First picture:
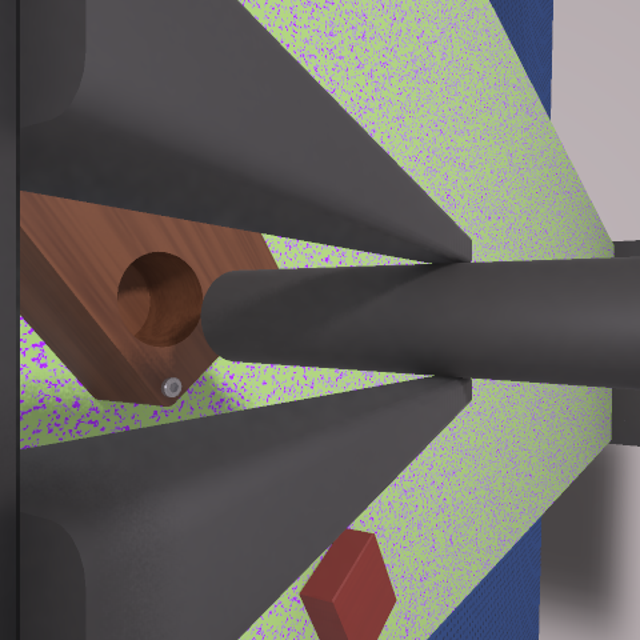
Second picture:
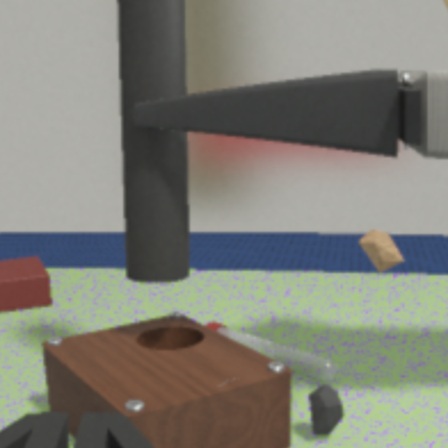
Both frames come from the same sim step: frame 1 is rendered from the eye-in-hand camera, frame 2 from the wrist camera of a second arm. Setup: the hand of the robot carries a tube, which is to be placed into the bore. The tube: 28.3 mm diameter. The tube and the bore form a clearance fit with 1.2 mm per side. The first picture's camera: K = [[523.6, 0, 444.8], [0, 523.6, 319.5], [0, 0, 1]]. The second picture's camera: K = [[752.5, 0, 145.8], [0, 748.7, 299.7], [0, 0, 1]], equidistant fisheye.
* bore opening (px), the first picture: (163,299)
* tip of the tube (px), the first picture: (239,316)
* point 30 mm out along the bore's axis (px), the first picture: (233,298)
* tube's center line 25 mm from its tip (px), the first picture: (302,317)
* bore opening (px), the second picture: (170,337)
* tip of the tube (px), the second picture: (158,275)
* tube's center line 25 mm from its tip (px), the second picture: (156,219)
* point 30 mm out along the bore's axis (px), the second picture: (166,272)
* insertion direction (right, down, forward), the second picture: [0.06, 0.96, 0.29]
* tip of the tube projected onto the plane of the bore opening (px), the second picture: (161,333)
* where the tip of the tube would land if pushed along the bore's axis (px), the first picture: (177,316)
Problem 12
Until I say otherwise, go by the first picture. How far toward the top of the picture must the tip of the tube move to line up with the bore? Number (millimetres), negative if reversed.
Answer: 5
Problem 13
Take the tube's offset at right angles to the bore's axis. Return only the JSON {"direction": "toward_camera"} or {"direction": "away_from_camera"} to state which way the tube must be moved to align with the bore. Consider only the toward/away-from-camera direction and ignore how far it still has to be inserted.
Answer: {"direction": "toward_camera"}
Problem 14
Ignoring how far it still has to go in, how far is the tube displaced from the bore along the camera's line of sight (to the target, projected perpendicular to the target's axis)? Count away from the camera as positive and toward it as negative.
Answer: +5 mm
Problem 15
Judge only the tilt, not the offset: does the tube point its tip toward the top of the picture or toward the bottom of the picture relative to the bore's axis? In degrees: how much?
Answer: 1° up
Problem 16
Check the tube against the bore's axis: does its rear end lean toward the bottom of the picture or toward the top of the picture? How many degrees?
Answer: 1° down
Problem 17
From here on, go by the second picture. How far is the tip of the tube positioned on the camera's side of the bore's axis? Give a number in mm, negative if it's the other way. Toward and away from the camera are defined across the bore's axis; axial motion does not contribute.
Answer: -6
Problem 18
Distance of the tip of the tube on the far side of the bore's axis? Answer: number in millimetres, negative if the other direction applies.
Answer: 6
